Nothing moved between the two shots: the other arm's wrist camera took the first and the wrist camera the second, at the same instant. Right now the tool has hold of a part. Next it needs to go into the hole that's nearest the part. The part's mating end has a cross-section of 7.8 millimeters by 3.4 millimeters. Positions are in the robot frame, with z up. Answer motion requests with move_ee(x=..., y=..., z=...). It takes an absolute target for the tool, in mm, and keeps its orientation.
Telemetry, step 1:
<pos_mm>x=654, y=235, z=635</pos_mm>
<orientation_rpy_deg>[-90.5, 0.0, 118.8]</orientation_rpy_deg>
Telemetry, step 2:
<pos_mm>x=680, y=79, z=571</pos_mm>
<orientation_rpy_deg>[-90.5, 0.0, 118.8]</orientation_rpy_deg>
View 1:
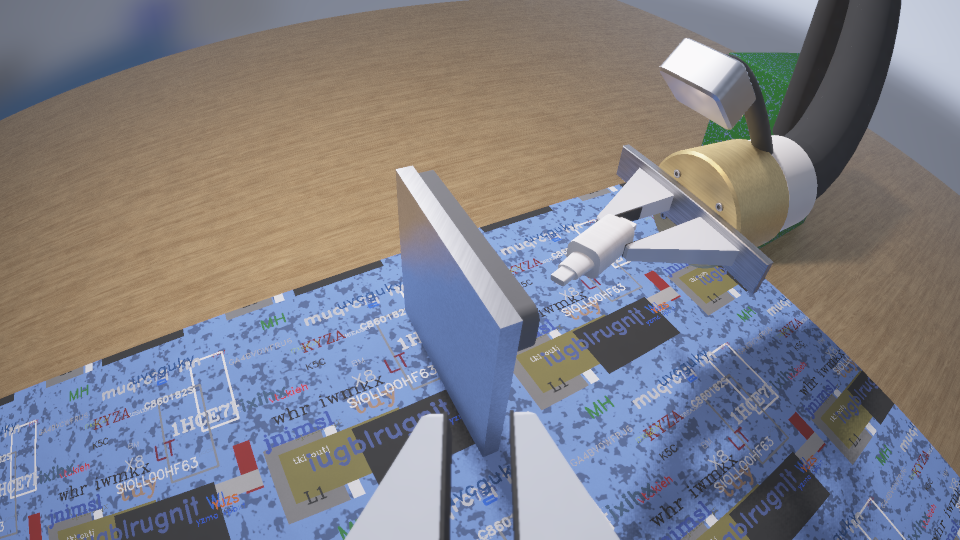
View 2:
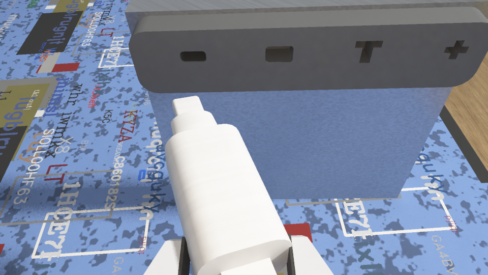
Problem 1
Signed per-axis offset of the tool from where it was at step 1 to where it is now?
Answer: x=26, y=-156, z=-64
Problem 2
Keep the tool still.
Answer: move_ee(x=680, y=79, z=571)
